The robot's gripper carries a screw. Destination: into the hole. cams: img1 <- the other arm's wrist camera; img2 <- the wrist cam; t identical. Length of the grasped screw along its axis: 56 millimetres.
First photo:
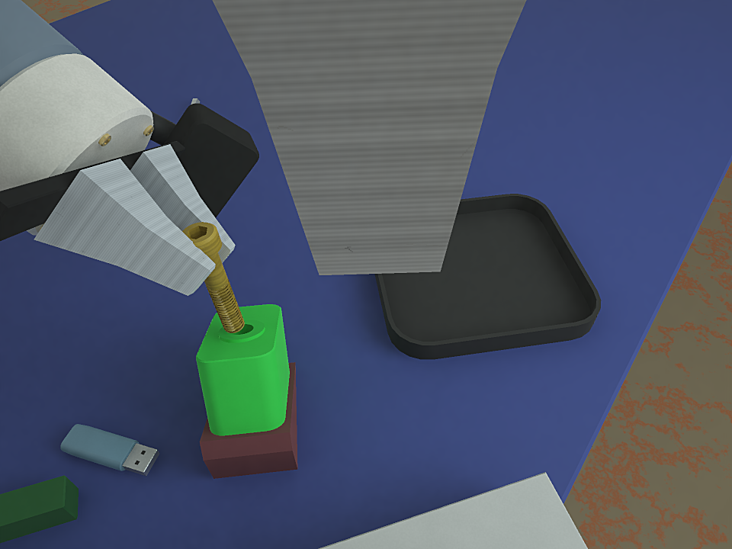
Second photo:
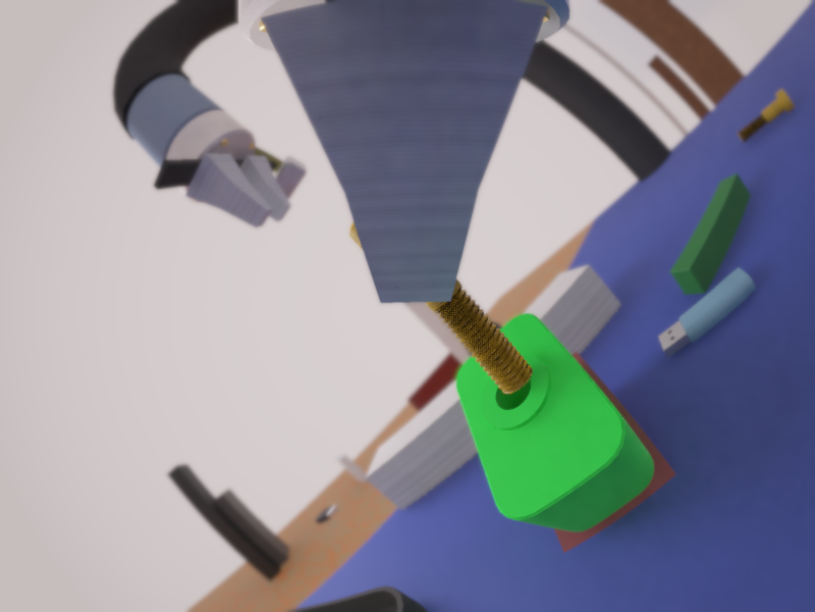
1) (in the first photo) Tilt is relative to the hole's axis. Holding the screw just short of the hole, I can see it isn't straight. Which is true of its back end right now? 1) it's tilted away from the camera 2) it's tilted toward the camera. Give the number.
2

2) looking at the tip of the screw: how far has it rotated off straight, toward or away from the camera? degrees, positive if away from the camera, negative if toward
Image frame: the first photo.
+21.5°
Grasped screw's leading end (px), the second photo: (518, 381)
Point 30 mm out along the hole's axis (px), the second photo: (435, 329)
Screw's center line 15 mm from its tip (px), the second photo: (482, 338)
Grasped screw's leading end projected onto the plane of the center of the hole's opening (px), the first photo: (235, 329)
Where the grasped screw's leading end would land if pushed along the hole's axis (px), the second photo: (522, 384)
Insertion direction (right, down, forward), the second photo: [0.73, 0.57, 0.37]

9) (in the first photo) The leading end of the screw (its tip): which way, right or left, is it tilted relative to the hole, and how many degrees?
Right, 8.4°

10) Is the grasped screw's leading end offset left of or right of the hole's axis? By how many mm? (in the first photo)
3 mm left
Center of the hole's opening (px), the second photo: (512, 390)
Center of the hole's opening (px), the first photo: (241, 329)

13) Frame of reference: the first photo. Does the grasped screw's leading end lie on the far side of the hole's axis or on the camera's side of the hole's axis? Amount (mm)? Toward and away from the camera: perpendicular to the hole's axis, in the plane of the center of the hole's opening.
1 mm to the far side
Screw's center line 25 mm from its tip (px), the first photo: (219, 288)
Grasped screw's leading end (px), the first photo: (234, 325)
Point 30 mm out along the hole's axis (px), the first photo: (231, 269)
